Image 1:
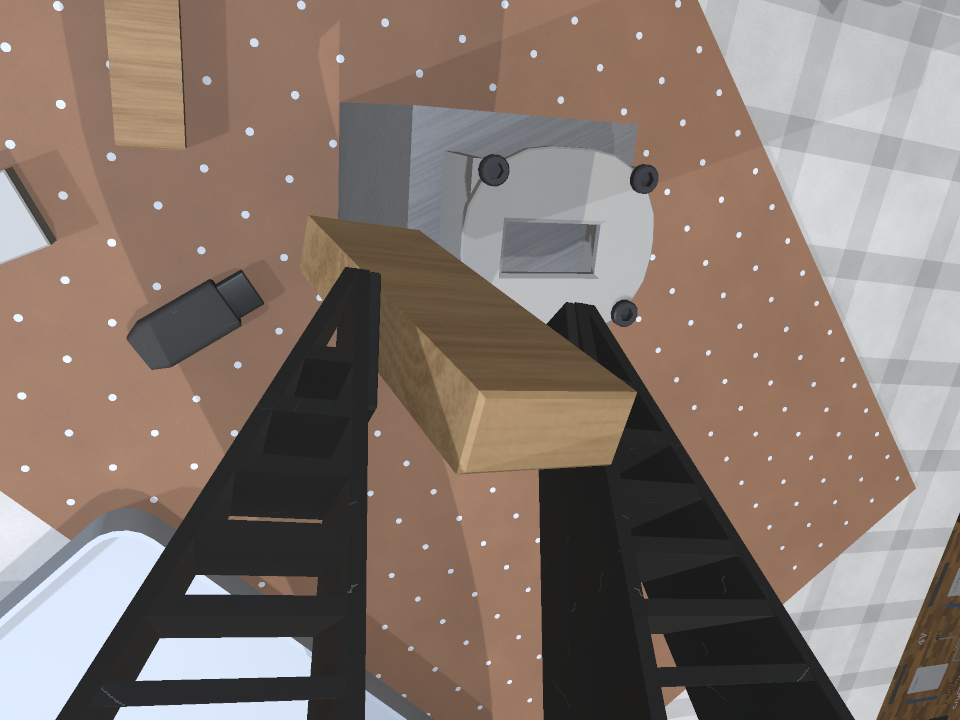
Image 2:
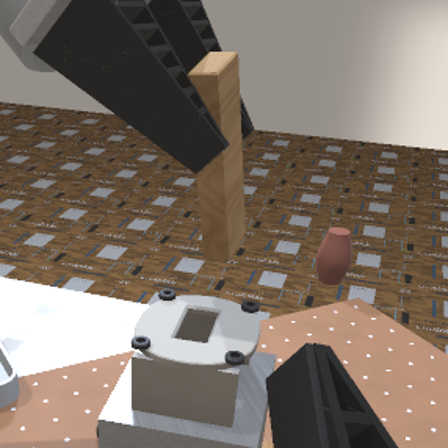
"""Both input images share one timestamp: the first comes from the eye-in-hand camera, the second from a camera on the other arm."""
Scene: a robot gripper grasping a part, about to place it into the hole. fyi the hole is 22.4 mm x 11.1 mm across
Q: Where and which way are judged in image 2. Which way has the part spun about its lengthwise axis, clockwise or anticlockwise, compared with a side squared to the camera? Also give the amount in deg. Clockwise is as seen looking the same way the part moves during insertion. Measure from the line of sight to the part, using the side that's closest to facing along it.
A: 20° clockwise
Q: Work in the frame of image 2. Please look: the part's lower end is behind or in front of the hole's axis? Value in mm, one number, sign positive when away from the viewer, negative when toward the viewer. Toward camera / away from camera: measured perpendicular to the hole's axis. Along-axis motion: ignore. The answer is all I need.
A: 43.2
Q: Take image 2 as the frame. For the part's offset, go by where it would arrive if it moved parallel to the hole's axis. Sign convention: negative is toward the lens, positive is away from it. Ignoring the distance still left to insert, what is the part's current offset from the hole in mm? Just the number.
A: 43.2
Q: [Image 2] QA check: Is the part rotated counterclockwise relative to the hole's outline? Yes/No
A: No
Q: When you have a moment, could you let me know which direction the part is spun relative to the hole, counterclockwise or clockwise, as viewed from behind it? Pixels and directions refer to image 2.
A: Clockwise
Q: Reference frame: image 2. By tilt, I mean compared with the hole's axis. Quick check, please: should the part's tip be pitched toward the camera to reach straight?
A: Yes
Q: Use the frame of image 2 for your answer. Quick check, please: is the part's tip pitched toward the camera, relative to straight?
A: No
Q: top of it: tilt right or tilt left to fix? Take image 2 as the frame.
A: right
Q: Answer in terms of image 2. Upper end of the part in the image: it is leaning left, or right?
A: left
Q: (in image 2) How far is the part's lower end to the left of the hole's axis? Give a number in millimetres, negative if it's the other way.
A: -7.9
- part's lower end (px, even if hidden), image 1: (359, 248)
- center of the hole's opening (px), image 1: (553, 249)
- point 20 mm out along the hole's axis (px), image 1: (596, 269)
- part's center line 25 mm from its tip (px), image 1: (411, 297)
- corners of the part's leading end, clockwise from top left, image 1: (310, 217), (414, 231), (404, 275), (302, 265)
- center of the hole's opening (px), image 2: (197, 323)
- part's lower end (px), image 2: (225, 246)
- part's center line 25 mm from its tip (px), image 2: (221, 185)
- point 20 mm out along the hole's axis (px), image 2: (201, 269)
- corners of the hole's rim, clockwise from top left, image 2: (188, 305), (219, 310), (206, 341), (173, 336)
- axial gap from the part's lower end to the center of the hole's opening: 10.2 mm
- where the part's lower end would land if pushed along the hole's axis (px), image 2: (223, 270)
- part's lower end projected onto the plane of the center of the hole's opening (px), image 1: (351, 238)
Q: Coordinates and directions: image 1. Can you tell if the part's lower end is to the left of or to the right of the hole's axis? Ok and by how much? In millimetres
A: 43.7 mm left
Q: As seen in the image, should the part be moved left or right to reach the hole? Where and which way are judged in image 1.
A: Right
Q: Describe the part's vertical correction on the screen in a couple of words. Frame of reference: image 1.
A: Move it down
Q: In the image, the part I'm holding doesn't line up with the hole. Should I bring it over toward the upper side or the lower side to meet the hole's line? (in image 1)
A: lower
